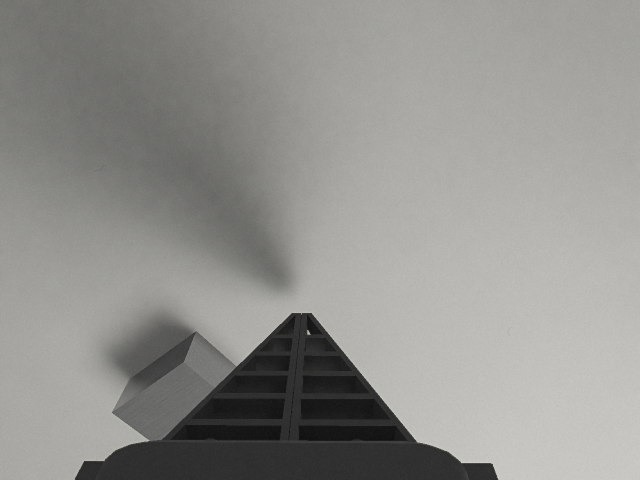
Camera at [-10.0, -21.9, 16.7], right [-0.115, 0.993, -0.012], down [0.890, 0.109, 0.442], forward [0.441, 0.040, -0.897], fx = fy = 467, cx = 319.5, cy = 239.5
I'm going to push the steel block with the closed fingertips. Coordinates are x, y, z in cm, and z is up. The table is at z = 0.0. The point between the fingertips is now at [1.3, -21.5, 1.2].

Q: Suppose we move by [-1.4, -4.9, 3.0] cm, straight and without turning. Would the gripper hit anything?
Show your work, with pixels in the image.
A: Path of the gripper's tip: [301, 320] to [152, 324]
Height above the table: 1.2 cm to 4.2 cm
Nothing is in the way.
Answer: No
